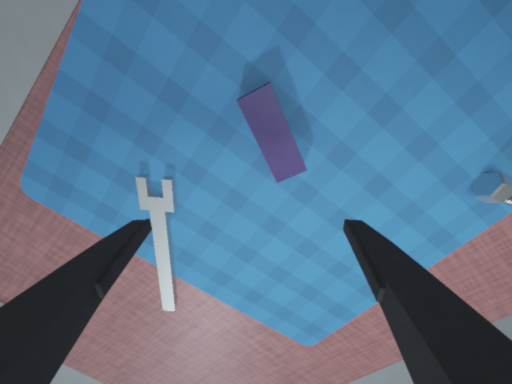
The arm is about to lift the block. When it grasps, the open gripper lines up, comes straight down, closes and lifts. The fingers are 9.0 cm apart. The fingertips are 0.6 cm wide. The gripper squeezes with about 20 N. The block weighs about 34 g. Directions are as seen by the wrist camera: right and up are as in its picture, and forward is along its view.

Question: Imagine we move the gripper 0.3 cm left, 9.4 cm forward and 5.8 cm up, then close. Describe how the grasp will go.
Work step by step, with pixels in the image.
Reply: Open fingertips: [193, 141] and [299, 139]
Their height above the table: 1.2 cm
Way in: clear.
The fingers overlap it by 0.5 cm from their tips.
Width at the pads: 2.9 cm
Once gripped, the pads press on it about 10° from head-on.
Weight: about 34 g
Center of mass: [273, 135], 0.4 cm horizontally from the middle of where it's gripped
The pads can hold that.
Answer: It's held firmly, and lifts cleanly.

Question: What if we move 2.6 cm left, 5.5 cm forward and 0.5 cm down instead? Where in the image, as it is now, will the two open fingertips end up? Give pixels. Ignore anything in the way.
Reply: [147, 220] and [276, 220]

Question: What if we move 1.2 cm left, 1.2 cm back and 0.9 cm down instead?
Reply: [111, 249] and [325, 250]
